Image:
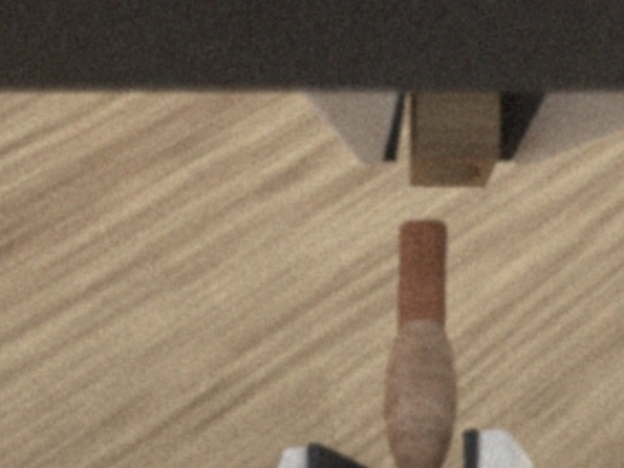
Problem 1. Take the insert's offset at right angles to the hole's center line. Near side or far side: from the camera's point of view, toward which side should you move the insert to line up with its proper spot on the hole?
Near side
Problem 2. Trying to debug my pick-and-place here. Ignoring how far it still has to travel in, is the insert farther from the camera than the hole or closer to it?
Farther
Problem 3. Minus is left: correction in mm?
3.6 mm
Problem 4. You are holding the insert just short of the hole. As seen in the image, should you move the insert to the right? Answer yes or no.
Yes
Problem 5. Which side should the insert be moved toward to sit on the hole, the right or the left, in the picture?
right
